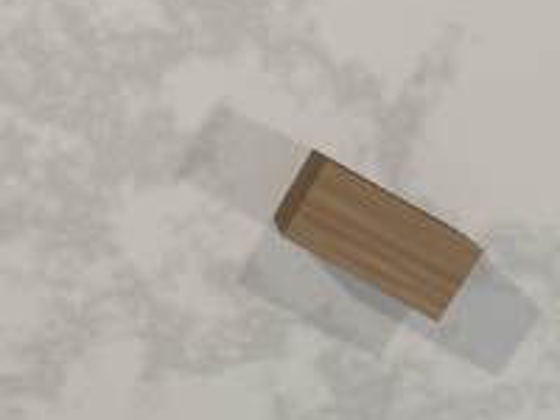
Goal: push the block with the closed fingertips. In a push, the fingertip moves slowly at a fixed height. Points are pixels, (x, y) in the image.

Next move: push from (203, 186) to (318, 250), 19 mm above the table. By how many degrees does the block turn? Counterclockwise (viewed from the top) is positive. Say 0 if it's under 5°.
23

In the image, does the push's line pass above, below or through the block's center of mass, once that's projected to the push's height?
Below it

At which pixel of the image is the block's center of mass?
(373, 232)

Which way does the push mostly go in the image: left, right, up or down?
right
